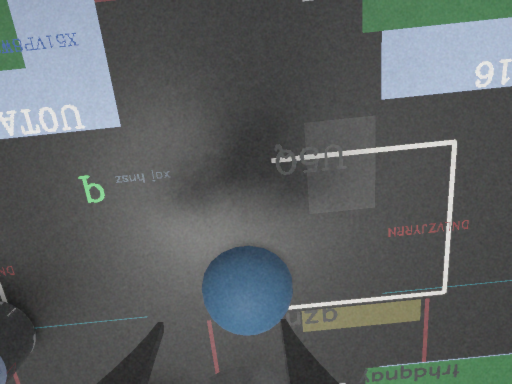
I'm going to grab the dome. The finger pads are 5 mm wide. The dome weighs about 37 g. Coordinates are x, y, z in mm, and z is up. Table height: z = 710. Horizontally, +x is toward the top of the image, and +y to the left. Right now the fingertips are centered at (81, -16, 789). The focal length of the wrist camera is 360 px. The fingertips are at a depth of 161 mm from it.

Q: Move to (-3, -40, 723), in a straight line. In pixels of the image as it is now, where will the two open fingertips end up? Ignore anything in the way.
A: (228, 365) and (303, 362)

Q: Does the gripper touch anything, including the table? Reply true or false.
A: false
